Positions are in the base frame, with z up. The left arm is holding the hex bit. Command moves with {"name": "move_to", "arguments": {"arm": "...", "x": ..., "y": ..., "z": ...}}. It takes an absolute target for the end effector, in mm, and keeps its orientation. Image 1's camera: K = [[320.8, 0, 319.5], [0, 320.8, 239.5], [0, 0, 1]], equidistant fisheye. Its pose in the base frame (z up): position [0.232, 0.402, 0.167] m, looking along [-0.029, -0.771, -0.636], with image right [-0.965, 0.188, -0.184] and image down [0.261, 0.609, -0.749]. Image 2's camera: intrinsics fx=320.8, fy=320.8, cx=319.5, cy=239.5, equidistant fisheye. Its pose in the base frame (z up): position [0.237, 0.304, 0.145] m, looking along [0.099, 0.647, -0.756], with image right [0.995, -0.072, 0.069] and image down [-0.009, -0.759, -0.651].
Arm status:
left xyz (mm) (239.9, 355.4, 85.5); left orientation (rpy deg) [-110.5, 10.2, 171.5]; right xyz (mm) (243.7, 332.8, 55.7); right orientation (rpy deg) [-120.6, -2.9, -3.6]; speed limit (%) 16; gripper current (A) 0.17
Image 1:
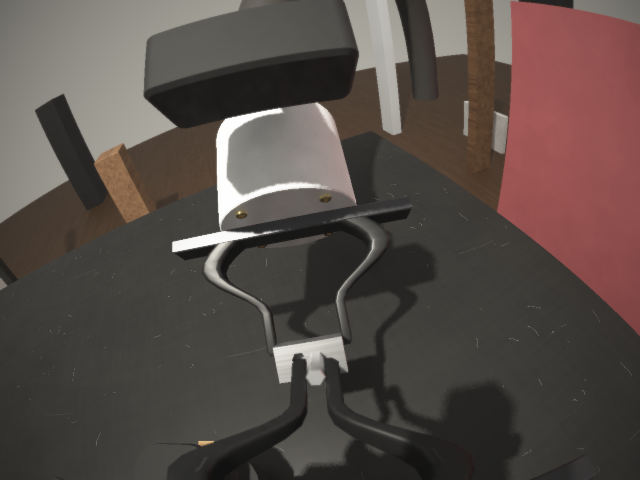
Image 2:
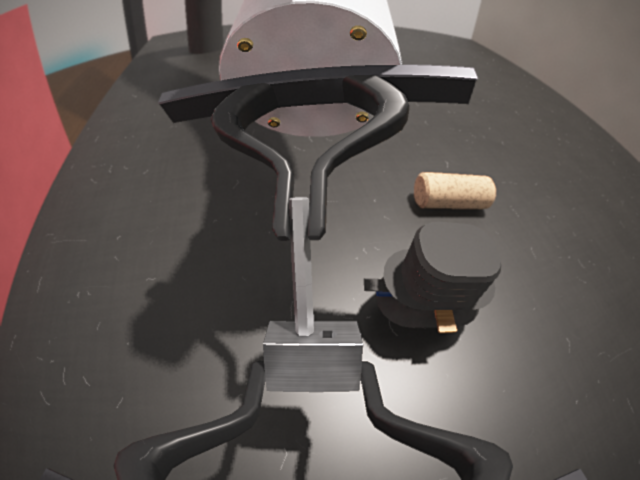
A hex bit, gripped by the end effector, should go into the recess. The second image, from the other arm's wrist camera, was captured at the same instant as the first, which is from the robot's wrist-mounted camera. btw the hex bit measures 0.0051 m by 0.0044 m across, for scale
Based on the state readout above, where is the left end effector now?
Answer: (239.9, 355.4, 85.5)
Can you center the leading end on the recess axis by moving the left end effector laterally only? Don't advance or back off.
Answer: {"name": "move_to", "arguments": {"arm": "left", "x": 246.2, "y": 354.8, "z": 86.0}}
